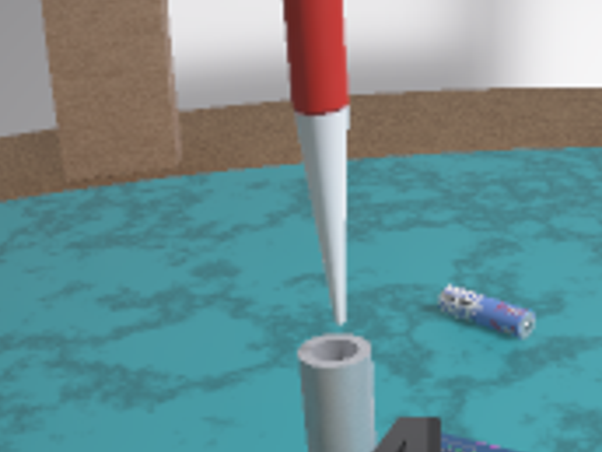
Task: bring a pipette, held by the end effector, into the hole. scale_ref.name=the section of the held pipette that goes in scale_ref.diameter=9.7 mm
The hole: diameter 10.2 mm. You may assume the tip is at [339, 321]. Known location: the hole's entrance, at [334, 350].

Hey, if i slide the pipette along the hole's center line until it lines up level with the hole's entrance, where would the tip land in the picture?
[341, 356]
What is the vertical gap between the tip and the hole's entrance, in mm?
7.9 mm
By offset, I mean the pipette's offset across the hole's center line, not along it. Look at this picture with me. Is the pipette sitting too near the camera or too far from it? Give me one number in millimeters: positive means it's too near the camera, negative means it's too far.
+3.2 mm
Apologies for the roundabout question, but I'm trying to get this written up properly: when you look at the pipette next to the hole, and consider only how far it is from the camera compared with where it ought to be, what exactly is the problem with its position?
It's too close to the camera
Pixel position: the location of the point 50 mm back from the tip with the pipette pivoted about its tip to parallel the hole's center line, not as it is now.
[325, 75]
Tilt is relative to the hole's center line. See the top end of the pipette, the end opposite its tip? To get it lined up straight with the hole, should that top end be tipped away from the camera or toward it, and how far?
Away from the camera, 5 degrees.
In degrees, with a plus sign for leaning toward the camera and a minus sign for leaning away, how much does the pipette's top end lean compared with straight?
+5°
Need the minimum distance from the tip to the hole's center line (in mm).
3.5 mm
